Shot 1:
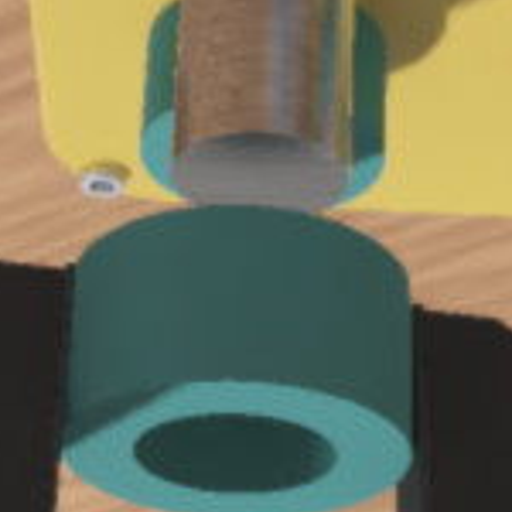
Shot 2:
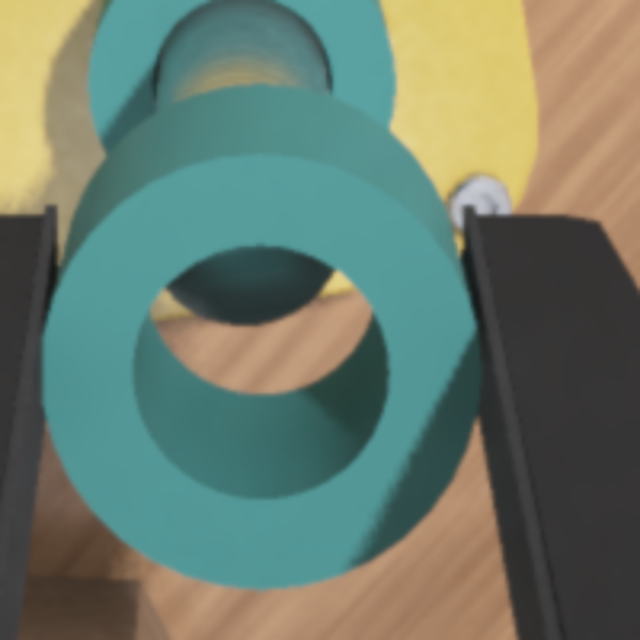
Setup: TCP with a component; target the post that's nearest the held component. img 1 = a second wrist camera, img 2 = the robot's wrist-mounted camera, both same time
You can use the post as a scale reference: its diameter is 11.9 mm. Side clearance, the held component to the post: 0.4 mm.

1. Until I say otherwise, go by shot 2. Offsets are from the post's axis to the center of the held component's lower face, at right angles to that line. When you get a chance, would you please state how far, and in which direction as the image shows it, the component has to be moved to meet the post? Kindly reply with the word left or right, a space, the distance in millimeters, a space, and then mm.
left 0.9 mm

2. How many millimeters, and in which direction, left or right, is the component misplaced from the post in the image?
0.9 mm, right
